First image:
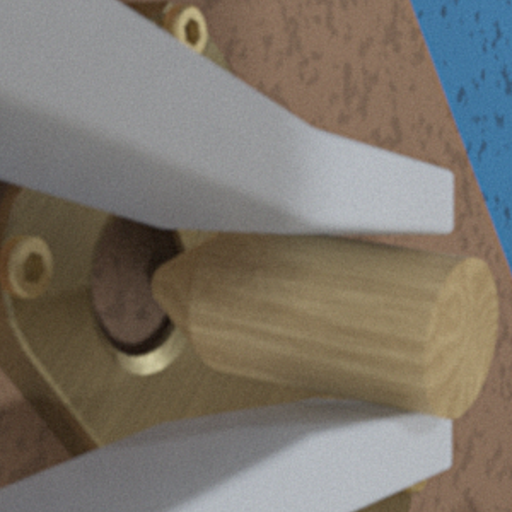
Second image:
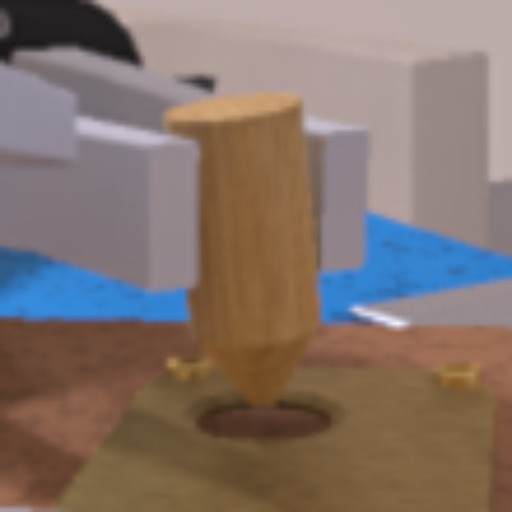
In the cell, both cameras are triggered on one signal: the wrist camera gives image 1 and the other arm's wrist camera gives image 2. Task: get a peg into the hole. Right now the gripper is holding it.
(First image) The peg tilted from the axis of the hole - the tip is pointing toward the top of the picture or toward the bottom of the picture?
Up
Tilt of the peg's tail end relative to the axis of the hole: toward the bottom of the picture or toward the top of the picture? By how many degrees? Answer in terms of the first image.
5 deg down
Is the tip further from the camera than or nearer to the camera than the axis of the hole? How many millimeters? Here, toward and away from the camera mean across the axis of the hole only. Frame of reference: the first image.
0 mm
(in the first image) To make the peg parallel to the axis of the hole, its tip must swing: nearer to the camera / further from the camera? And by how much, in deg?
0 deg
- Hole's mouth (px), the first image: (149, 281)
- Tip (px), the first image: (163, 282)
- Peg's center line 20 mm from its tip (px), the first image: (306, 309)
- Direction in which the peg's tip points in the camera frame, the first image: [-0.88, -0.16, 0.44]
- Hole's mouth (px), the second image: (263, 413)
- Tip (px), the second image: (263, 400)
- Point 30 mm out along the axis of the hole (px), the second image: (258, 191)
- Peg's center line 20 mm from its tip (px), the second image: (248, 255)
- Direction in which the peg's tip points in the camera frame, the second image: [0.14, 0.95, 0.28]
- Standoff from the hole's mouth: 2 mm
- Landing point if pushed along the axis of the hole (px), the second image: (263, 413)
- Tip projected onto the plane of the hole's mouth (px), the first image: (149, 281)
